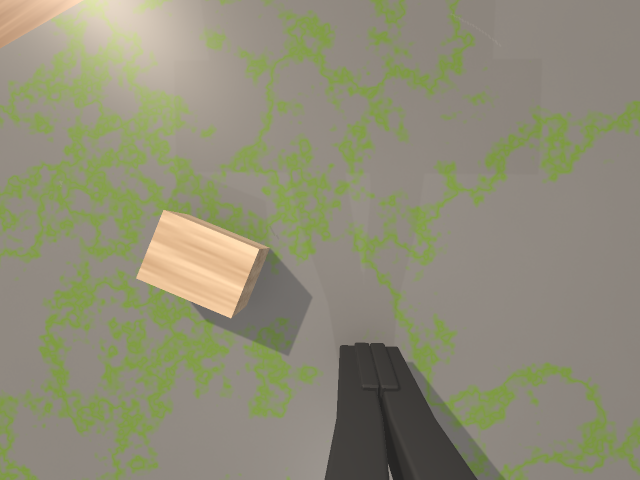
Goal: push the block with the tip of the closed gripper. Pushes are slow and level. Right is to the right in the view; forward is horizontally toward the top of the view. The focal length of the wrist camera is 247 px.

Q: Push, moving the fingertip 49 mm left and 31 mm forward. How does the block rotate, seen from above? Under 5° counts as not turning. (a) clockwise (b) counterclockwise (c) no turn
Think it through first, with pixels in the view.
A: The push goes from (368, 362) to (227, 271).
In the view, it goes mostly left.
The center of mass is at (208, 261).
The push's line passes through the center of mass.
Pushing left, through the center of mass, slides it with almost no turn.
Answer: c

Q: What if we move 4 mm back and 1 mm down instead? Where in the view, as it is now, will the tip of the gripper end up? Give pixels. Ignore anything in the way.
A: (367, 374)
